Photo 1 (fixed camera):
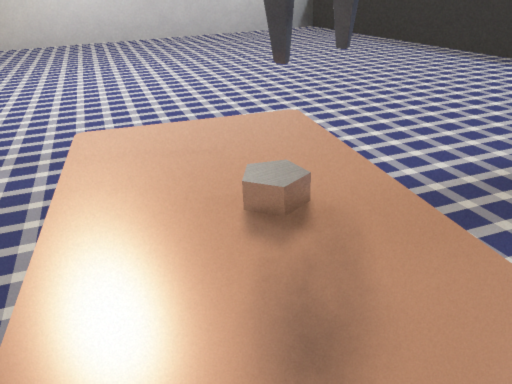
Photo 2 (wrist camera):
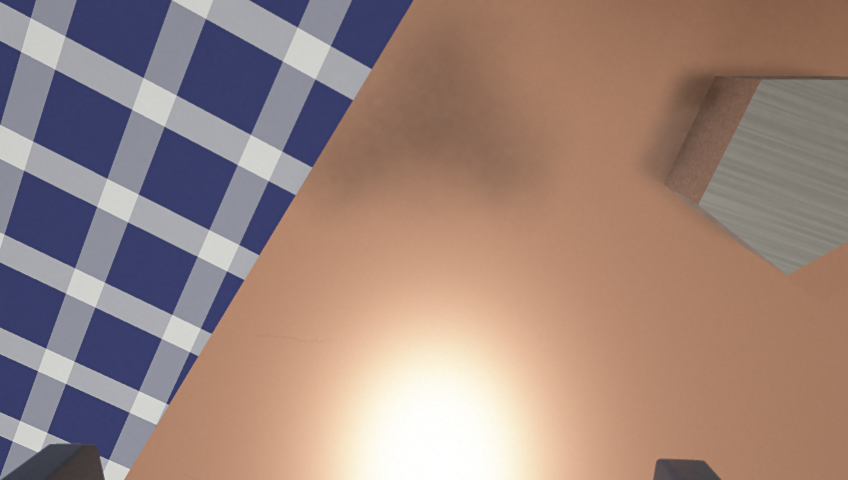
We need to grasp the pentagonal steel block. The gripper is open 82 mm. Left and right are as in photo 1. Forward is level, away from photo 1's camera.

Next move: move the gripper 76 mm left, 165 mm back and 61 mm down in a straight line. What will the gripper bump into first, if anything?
Nothing
